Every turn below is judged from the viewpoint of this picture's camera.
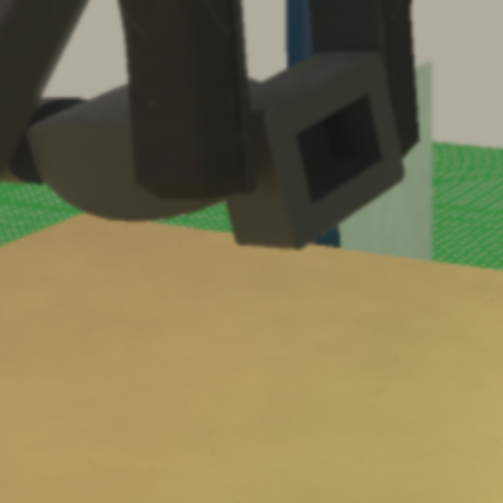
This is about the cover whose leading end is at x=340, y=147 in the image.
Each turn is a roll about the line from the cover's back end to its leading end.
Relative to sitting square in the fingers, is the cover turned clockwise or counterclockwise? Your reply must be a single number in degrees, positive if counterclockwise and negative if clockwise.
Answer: 15

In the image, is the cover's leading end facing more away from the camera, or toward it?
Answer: toward

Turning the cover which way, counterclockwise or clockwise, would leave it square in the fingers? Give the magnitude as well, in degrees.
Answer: 15° clockwise
